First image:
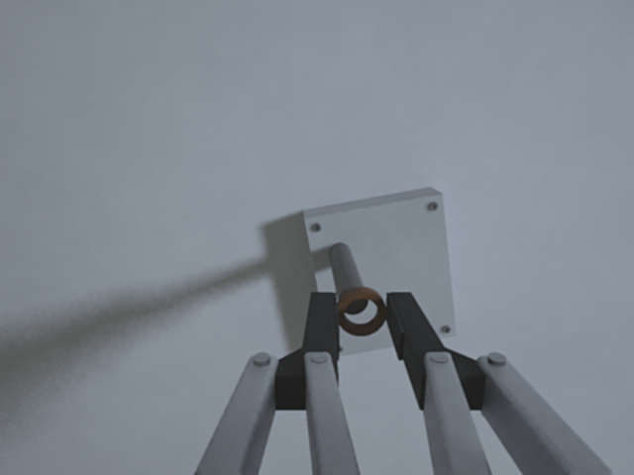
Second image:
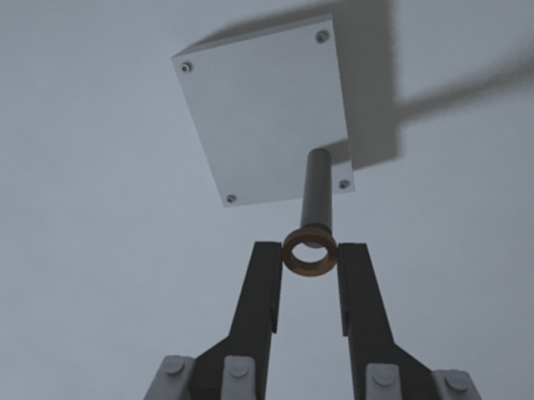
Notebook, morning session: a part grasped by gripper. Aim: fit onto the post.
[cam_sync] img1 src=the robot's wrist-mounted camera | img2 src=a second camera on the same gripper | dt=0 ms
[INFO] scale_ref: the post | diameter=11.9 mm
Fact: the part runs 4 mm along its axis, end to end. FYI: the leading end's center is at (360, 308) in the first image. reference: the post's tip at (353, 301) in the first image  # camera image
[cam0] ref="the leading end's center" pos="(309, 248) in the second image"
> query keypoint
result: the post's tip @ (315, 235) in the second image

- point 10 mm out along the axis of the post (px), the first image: (356, 312)
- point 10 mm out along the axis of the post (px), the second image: (314, 254)
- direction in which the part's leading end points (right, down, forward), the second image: [0.10, -0.53, 0.84]
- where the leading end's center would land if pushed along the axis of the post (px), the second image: (310, 235)
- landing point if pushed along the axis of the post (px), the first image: (358, 301)
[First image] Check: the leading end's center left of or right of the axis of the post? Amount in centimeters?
0.17 cm right
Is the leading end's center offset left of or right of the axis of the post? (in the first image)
right
